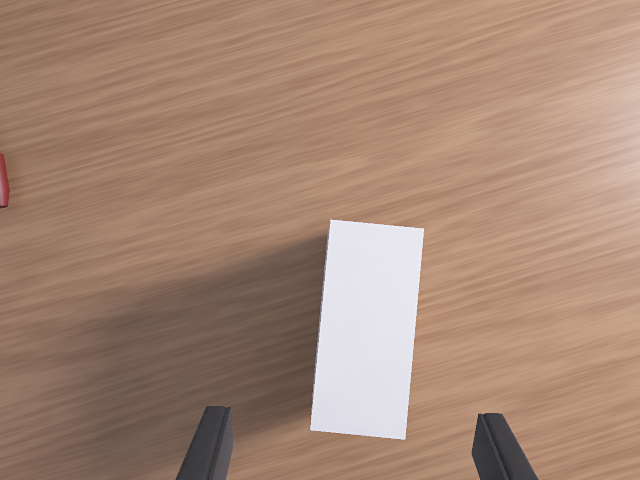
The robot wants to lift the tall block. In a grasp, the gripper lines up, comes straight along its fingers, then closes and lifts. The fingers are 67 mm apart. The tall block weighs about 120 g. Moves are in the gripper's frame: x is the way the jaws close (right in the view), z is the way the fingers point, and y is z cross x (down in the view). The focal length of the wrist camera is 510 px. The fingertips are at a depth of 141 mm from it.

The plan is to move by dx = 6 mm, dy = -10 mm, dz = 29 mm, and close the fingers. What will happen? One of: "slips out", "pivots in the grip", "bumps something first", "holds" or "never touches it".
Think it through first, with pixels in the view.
Open fingertips: (266, 338) and (474, 343)
Their height above the table: 64 mm
Way in: clear.
The fingers overlap it by 6 mm from their tips.
Width at the pads: 30 mm
Once gripped, the pads press on it about 5° from head-on.
Weight: about 120 g
Center of mass: (359, 317)
The pads can hold that.
Answer: holds
